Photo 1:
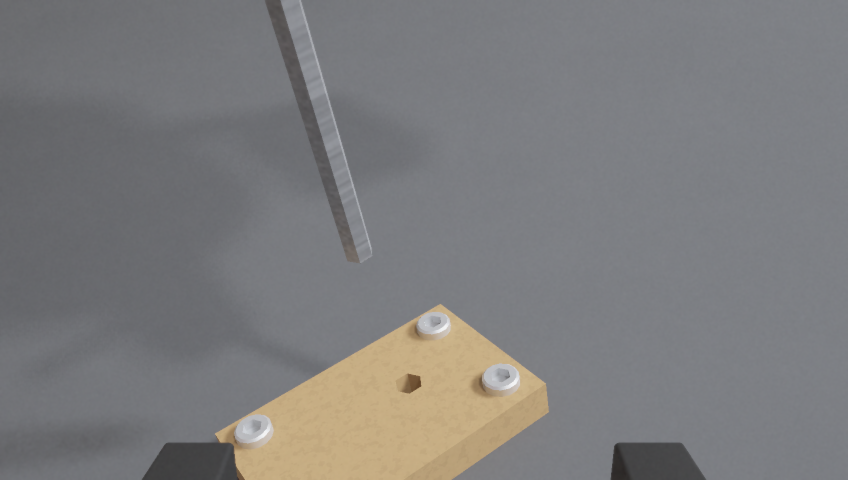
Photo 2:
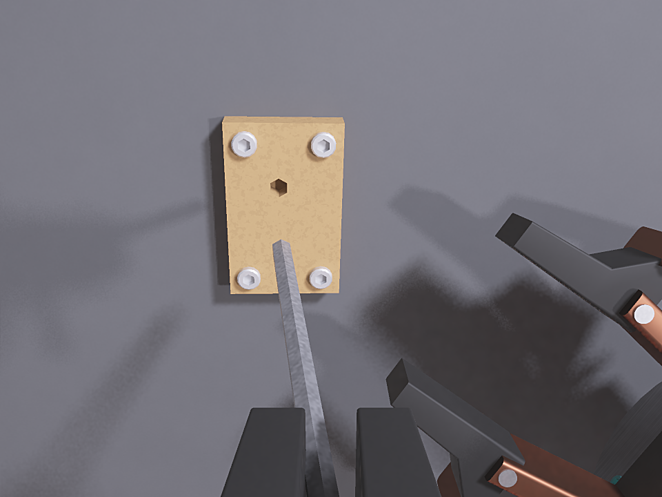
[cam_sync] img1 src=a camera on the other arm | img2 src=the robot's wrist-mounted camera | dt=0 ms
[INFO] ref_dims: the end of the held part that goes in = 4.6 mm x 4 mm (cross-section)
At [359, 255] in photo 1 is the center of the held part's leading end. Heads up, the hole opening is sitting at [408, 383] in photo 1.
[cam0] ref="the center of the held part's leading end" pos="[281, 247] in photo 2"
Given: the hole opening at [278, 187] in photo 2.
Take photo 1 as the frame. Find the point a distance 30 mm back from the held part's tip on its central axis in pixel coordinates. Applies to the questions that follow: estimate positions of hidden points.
[309, 87]

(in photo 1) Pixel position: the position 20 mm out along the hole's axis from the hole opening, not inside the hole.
[387, 297]

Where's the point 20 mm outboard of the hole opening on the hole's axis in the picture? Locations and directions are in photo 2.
[277, 215]

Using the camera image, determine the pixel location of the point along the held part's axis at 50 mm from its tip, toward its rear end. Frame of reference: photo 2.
[307, 402]

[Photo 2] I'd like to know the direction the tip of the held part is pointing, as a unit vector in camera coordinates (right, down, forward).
[-0.15, -0.48, 0.86]

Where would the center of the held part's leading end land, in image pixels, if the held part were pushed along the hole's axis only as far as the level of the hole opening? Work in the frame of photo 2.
[282, 200]

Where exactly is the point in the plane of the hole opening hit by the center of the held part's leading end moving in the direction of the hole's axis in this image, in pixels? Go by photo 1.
[395, 395]

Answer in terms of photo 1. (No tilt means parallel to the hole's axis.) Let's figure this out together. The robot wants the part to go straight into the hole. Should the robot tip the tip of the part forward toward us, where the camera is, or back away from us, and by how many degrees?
Forward toward us, 7 degrees.

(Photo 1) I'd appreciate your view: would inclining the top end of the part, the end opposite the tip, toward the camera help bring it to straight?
No

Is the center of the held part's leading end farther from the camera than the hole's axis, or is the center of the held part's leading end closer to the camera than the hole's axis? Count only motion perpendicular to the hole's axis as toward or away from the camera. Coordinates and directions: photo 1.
closer

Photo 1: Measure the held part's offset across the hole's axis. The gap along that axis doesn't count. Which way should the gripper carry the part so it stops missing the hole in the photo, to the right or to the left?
It should carry it to the right.

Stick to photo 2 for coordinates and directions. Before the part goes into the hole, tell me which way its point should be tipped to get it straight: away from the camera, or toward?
Away

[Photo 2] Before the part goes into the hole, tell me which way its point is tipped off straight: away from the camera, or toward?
Toward

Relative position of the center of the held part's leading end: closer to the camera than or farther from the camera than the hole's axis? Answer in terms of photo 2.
farther
